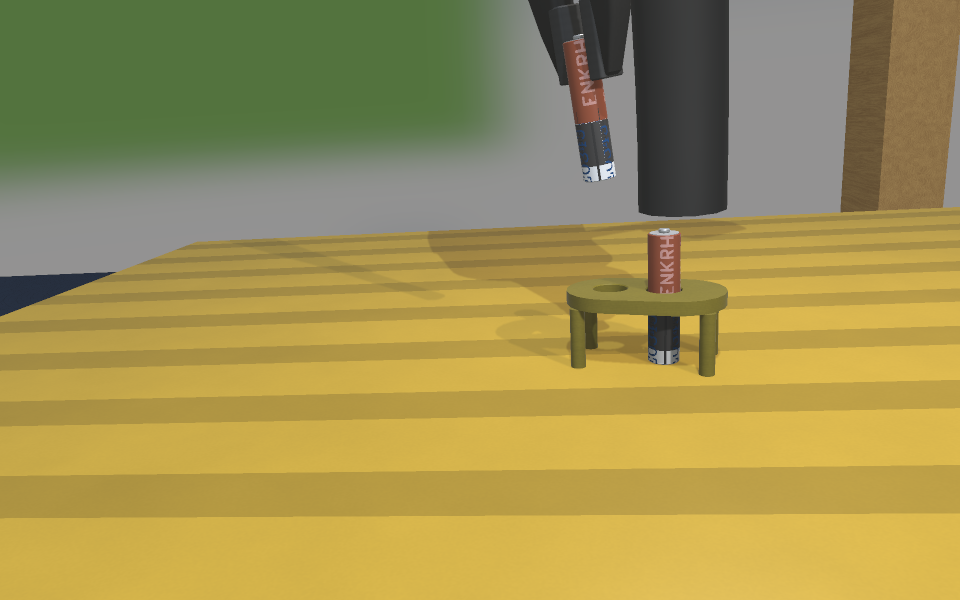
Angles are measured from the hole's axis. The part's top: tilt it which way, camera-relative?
Away from the camera.
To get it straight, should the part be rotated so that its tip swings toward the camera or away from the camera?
Toward the camera
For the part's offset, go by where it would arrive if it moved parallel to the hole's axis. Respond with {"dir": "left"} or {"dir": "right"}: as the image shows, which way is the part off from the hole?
{"dir": "left"}
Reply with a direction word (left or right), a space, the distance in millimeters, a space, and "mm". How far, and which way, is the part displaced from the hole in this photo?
left 3 mm
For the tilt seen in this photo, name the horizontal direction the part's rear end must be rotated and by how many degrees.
Right, 7°
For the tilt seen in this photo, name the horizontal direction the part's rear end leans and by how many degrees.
Left, 7°
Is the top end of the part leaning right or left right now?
Left
